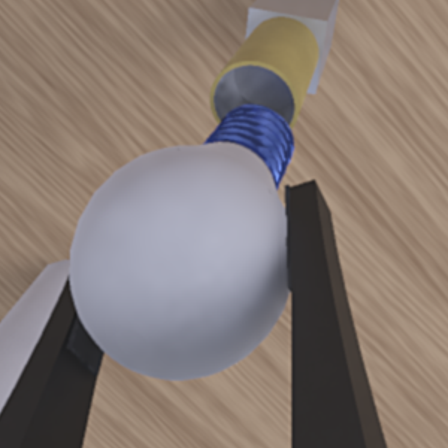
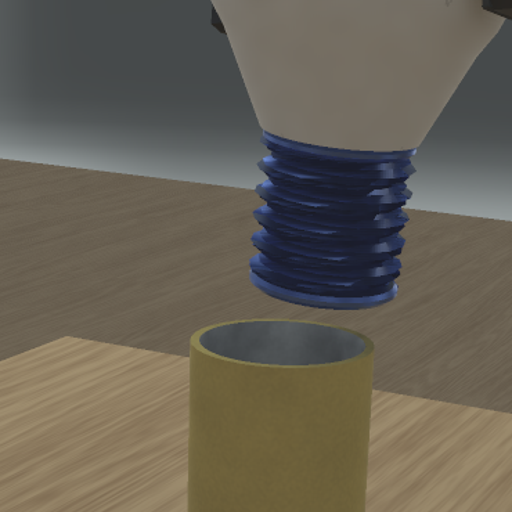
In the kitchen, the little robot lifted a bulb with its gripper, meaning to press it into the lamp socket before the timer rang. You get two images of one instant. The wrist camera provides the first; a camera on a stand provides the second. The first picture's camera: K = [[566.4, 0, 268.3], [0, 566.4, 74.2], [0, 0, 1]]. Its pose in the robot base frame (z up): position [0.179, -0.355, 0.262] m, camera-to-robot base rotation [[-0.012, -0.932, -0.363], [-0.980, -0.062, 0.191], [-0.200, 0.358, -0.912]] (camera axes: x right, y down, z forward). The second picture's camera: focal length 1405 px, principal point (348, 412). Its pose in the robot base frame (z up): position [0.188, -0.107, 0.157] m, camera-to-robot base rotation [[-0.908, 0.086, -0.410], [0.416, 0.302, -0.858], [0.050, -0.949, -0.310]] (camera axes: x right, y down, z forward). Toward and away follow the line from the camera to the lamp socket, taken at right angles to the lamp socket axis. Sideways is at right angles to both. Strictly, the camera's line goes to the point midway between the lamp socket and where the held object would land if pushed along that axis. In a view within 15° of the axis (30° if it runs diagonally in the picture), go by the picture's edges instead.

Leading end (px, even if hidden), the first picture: (257, 138)
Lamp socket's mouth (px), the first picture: (253, 104)
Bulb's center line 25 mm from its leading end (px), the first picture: (231, 180)
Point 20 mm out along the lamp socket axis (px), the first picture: (238, 131)
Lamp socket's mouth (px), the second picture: (282, 341)
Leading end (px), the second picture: (322, 287)
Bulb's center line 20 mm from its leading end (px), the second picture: (336, 170)
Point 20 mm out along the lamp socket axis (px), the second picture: (287, 221)
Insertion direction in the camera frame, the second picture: [-0.05, 0.95, 0.31]
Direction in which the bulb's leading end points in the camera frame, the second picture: [-0.12, 0.92, 0.36]
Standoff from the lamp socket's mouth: 8.1 mm
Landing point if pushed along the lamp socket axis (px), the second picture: (320, 334)
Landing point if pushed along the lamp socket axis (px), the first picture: (262, 126)

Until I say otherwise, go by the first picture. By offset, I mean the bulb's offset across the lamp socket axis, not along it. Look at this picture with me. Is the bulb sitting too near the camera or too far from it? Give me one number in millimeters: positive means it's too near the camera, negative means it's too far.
-6.1 mm

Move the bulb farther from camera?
No

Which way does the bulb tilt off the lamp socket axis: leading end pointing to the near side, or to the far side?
Near side
